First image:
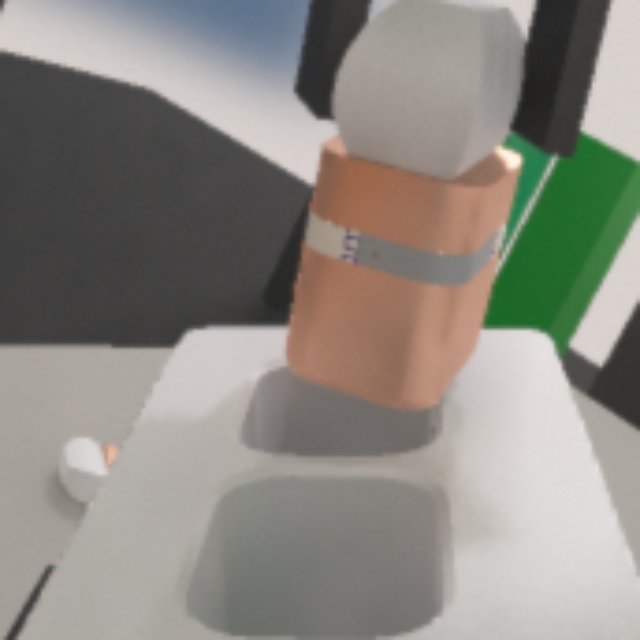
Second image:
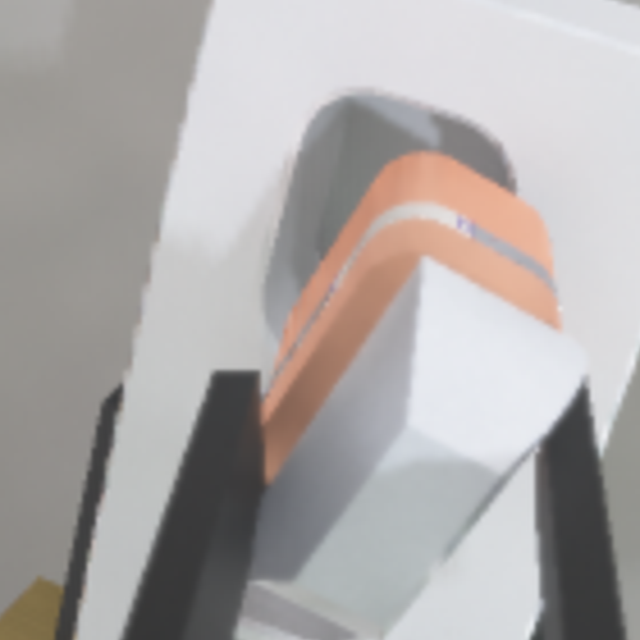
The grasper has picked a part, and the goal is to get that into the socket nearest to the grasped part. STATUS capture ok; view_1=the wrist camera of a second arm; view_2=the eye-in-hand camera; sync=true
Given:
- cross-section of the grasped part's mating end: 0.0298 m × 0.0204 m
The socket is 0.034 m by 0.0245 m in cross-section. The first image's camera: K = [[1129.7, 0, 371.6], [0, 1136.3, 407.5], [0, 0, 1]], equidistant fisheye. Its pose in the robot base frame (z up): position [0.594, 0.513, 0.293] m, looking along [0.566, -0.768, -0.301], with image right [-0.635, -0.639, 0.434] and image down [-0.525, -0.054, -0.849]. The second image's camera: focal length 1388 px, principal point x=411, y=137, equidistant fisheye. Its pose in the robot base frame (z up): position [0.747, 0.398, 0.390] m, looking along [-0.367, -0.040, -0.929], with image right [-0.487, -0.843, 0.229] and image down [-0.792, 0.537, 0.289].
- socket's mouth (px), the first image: x=340, y=399
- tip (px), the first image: x=383, y=357
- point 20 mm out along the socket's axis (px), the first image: x=338, y=251
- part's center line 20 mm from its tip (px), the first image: x=415, y=210
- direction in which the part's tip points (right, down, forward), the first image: [-0.19, 0.89, 0.41]
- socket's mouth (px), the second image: x=379, y=250
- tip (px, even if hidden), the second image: x=415, y=285
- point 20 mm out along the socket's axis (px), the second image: x=331, y=310
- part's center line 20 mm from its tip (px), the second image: x=408, y=372
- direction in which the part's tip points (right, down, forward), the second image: [0.04, -0.32, 0.95]
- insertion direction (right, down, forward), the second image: [0.22, -0.22, 0.95]
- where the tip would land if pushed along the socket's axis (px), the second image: x=426, y=268
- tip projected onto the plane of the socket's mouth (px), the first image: x=383, y=400
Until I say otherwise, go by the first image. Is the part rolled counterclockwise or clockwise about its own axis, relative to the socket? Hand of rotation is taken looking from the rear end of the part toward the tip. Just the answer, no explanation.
clockwise
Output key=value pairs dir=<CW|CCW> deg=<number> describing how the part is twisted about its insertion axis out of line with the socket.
dir=CW deg=16.2
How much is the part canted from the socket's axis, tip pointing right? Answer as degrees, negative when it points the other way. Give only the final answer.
-11.2
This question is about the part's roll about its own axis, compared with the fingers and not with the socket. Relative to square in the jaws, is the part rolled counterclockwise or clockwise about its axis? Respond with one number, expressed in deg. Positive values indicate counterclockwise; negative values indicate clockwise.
-31.5
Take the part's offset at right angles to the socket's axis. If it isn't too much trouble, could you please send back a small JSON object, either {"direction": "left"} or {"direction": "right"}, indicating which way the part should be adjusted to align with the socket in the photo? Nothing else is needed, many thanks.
{"direction": "left"}
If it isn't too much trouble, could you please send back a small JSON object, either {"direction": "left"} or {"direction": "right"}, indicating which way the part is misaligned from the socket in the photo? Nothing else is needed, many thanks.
{"direction": "right"}
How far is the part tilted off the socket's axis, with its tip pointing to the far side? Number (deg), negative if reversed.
+3.0
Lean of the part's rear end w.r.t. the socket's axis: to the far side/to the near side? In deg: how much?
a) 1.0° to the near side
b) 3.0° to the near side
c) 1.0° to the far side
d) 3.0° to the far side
b
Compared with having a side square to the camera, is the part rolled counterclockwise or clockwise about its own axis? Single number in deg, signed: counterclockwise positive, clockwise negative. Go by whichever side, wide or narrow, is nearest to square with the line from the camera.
-12.8
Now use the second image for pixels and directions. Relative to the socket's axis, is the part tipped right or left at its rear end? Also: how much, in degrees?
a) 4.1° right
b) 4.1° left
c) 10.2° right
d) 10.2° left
c
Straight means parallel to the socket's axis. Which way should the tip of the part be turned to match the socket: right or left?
Right
